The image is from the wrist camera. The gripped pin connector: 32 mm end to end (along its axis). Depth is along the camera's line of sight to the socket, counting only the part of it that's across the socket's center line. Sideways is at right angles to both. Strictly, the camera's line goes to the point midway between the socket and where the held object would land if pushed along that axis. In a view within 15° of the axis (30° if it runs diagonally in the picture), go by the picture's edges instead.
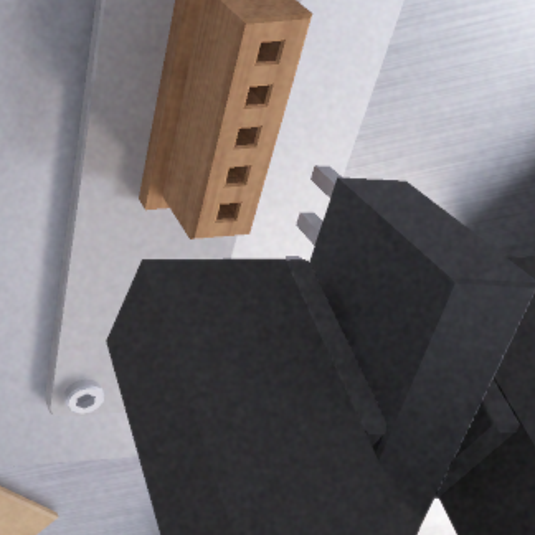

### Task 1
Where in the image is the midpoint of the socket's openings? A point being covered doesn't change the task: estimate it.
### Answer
(247, 137)
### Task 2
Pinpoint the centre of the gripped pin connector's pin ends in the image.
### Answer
(291, 262)
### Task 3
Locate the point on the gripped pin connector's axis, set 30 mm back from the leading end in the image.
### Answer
(414, 414)
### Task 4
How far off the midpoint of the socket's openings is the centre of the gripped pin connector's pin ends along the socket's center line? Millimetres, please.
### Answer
15.7 mm
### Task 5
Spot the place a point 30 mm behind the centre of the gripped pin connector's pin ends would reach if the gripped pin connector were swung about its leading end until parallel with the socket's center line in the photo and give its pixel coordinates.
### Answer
(443, 461)
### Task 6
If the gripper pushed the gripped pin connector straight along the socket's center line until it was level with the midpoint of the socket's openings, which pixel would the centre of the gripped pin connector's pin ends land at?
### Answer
(236, 190)
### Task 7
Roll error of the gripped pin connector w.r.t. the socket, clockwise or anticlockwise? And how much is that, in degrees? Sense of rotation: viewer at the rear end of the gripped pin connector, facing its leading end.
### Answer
clockwise, 4.8 deg
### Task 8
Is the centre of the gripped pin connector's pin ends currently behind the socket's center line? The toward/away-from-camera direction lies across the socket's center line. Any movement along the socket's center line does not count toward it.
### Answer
yes
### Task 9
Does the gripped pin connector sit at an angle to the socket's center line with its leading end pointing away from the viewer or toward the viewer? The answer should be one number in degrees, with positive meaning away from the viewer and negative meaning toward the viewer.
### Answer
+12.6
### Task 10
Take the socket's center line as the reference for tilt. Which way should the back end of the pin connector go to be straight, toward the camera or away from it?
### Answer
Away from the camera, by 12.6°.
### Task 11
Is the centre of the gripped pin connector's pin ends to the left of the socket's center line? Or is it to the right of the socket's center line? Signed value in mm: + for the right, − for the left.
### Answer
-4.5
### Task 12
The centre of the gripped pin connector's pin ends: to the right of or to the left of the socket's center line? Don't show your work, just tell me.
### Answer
left
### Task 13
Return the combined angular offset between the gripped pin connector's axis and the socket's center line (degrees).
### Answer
12.6 deg
